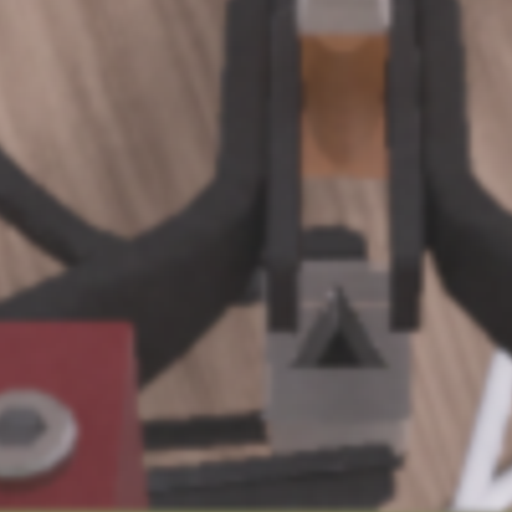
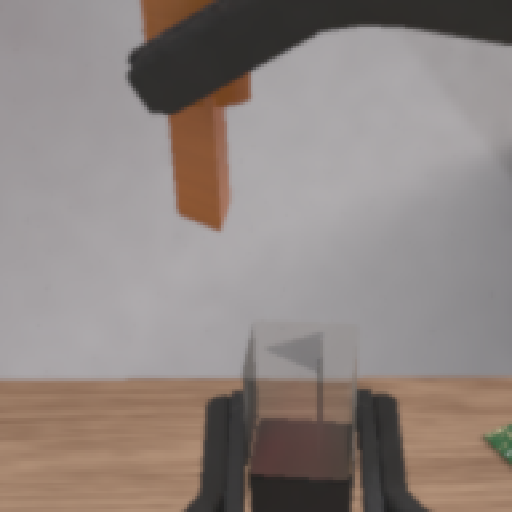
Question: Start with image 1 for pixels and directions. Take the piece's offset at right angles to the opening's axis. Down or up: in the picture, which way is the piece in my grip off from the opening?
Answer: up
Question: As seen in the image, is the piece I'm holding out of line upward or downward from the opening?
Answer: upward
